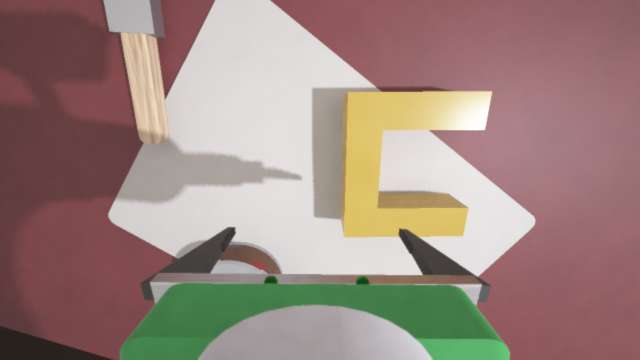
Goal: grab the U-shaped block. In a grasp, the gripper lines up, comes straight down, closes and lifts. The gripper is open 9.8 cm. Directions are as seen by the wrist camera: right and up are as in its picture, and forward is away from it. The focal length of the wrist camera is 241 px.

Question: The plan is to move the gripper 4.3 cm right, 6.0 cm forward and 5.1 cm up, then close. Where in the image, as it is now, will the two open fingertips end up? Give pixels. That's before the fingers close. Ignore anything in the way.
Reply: (311, 154) and (426, 156)

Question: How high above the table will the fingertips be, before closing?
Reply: 0.9 cm

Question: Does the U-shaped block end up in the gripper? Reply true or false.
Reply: true
